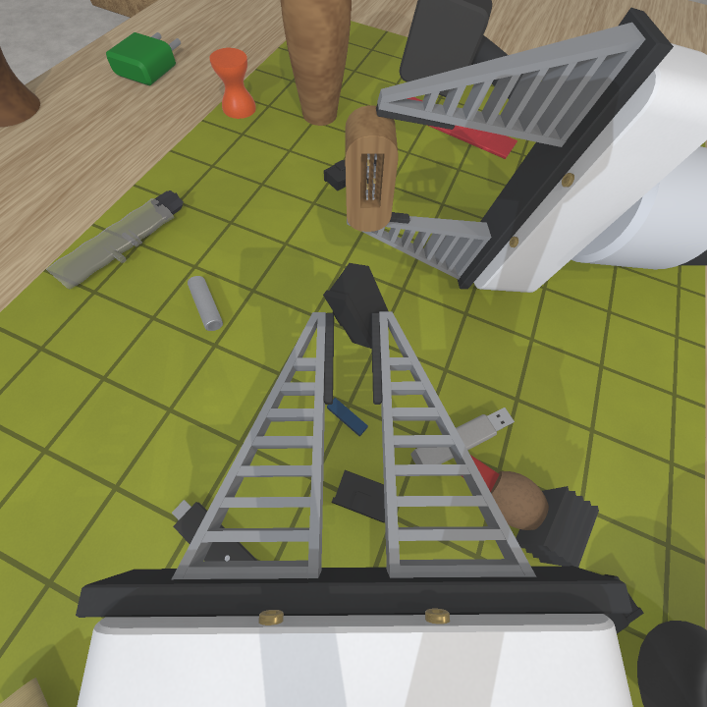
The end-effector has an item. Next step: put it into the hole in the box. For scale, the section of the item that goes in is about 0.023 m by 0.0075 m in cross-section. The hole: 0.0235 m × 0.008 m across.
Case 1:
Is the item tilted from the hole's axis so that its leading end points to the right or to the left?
right
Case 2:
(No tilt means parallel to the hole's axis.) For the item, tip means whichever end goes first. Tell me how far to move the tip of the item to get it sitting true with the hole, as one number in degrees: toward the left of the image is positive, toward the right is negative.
31°
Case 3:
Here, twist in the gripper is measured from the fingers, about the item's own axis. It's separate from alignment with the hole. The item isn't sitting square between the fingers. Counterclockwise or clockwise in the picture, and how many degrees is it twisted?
Counterclockwise, 24°
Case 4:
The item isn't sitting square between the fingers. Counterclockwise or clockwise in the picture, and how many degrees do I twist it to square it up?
Clockwise, 24°
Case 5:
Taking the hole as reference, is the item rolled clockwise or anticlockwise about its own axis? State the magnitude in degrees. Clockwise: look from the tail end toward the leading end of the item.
23 deg anticlockwise
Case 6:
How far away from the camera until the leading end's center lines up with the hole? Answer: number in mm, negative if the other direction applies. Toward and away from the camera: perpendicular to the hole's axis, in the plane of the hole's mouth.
-3.3
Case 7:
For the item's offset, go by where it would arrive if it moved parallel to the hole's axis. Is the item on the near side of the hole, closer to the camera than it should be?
No
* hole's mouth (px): (371, 182)
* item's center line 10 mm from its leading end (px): (355, 312)
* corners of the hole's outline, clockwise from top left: (361, 153), (384, 153), (380, 207), (360, 208)
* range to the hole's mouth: 14.8 cm
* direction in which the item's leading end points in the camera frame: [0.51, -0.79, 0.34]
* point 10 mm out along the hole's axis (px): (372, 202)
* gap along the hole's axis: 44.9 mm
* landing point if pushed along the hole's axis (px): (366, 190)
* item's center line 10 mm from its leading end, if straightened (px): (372, 316)
